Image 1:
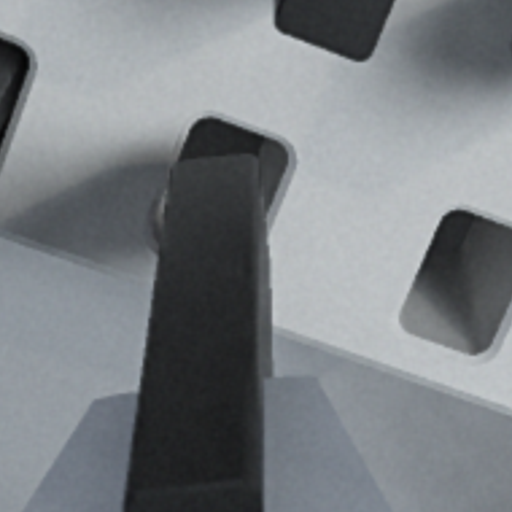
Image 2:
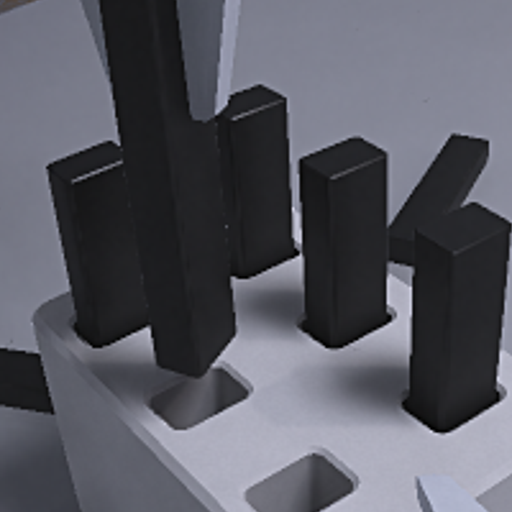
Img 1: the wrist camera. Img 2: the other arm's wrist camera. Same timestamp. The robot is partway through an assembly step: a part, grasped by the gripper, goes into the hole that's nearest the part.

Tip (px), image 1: (221, 218)
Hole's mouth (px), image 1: (219, 196)
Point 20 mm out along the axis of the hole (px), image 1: (214, 251)
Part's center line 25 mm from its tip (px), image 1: (216, 300)
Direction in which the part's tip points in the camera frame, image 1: [-0.09, -0.33, 0.94]
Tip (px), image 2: (197, 349)
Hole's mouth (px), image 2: (198, 393)
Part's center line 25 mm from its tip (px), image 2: (183, 245)
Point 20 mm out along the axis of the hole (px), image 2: (187, 316)
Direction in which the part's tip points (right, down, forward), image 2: [0.04, 0.74, 0.67]
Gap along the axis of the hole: 11.3 mm
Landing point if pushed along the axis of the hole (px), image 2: (202, 391)
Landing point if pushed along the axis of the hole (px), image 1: (223, 189)
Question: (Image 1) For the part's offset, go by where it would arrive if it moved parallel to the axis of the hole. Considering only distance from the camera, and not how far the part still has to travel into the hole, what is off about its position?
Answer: It is too close to the camera
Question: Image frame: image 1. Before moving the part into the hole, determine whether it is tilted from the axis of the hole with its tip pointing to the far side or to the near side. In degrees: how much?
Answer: 1 deg to the near side
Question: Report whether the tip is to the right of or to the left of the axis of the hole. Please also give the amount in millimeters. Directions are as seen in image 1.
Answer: 0.4 mm right
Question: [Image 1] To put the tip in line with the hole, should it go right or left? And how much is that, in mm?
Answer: 0.4 mm left
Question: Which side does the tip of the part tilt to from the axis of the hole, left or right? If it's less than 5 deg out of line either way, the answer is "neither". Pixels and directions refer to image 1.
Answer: neither
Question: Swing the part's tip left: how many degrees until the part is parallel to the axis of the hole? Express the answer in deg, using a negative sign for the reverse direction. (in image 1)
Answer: -1
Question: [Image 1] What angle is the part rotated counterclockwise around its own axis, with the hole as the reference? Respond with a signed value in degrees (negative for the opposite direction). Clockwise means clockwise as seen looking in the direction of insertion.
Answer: 27
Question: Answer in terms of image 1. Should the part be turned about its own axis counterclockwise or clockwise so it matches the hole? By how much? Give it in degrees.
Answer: 27 deg clockwise
